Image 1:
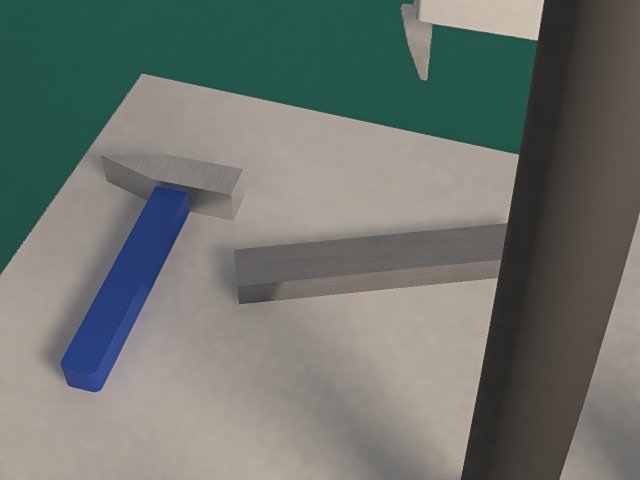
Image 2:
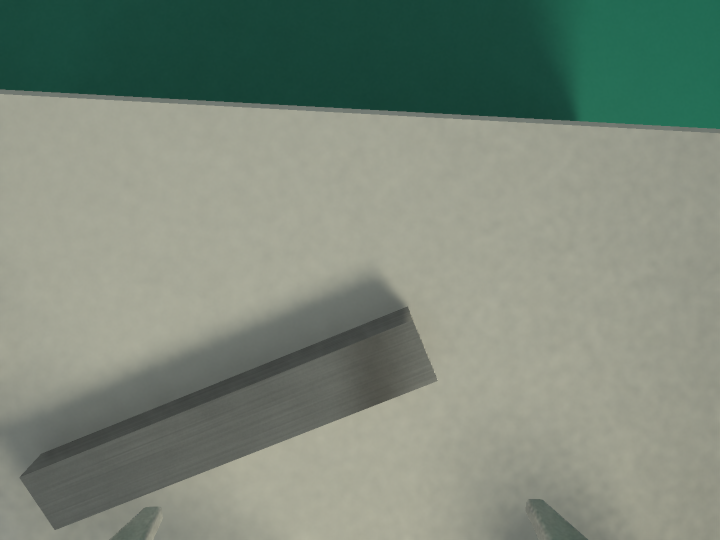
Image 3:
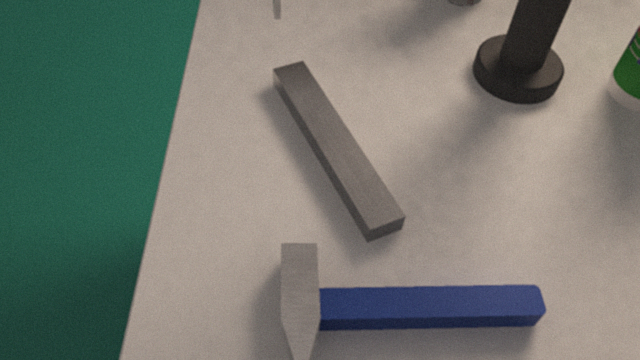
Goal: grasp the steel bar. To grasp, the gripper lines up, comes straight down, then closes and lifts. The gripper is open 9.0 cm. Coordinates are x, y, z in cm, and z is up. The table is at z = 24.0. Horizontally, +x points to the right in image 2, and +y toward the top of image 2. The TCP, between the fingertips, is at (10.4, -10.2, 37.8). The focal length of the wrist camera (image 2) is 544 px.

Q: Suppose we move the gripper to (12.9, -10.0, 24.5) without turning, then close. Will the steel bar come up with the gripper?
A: No

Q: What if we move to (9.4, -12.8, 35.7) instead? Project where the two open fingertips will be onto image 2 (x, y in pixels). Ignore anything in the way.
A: (158, 537) and (462, 531)

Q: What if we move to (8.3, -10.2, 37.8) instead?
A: (74, 514) and (441, 507)

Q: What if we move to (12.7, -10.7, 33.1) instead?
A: (280, 425) and (548, 421)

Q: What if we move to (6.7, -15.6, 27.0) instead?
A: (168, 453) and (364, 450)
